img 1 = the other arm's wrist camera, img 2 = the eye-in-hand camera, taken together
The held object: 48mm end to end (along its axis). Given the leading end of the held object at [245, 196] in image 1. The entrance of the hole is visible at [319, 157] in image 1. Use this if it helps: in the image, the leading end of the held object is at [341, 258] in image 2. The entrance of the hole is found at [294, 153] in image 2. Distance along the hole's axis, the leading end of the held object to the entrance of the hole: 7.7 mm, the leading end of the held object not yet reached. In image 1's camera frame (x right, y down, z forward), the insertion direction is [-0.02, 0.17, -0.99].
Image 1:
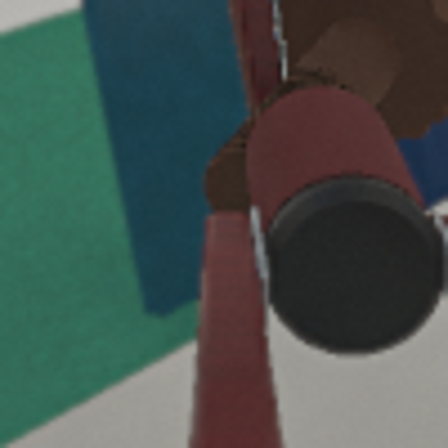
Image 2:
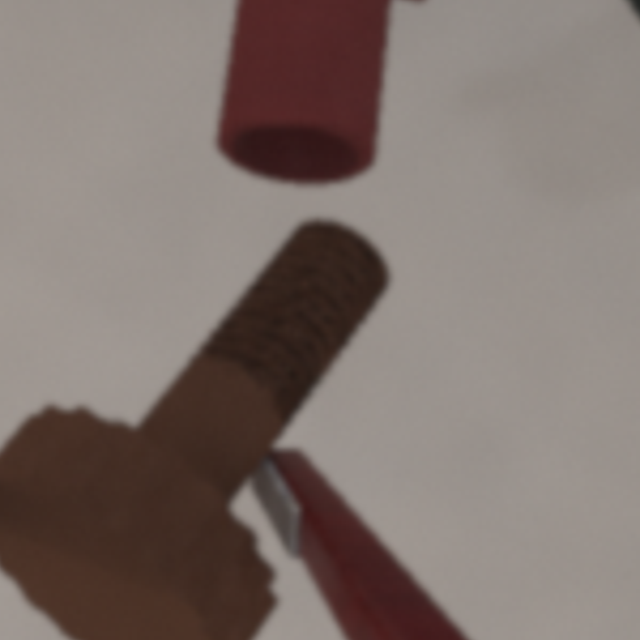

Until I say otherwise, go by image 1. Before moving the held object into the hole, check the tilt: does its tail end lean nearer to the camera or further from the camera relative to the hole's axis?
nearer
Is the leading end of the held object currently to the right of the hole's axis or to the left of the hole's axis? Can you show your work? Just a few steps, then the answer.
Tip at [245, 196], hole at [319, 157]
Gap along the axis ≈ 7.7 mm
Pushed straight in, it lands at [249, 220]
Its miss has a component of 82.4 px to the left
Scale that way ≈ 8.89 px/mm
Offset = 82.4 / 8.89 = 9.3 mm
Answer: left
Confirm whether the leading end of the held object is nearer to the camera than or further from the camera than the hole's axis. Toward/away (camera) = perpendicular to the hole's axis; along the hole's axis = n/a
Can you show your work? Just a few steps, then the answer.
Image 1: tip at [245, 196], hole at [319, 157]
Image 2: tip at [341, 258], hole at [294, 153]
Let g be the gap along the axis, d the offset away from image 1's camera, and s the offset to the right in image 1
s ≈ -9.3 mm
In image 1 it looks -1.9 mm out along the axis: 0.34 g - 0.94 d - 0.08 s = -1.9
In image 2 it looks 10.7 mm out along the axis: 0.9 g + 0.4 d - 0.17 s = 10.7
Solving: g = 7.7 mm, d = 5.6 mm
Answer: further
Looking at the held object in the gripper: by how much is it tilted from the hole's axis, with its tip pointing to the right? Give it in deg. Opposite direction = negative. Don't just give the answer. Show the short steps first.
Tip at [245, 196]
30 mm back along its center line: [338, 83]
If it were straight, that would be at [234, 118]
The difference has a component of 108.0 px to the right
At about 7.32 px/mm, that's 108.0 / 7.32 = 14.8 mm
Its tail end leans asin(14.8 / 30) = 30° that way, so its tip points to the left
Answer: -30
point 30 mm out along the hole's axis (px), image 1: [296, 82]
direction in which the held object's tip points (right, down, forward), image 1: [-0.48, 0.35, -0.81]
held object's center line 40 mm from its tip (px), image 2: [136, 525]
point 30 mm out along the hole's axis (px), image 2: [260, 426]
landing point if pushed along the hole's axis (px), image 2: [348, 194]
